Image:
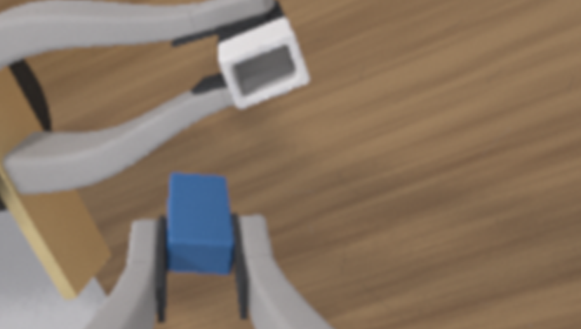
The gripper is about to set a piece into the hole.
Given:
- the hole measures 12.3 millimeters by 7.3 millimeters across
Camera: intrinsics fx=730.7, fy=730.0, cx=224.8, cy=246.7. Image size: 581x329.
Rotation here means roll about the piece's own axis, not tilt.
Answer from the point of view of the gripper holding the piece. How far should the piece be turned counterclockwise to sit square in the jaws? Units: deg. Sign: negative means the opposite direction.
+7

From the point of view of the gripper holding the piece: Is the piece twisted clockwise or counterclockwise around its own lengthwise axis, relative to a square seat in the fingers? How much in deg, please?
Clockwise, 7°

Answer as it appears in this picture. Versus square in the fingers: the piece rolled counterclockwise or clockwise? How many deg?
Clockwise, 7°
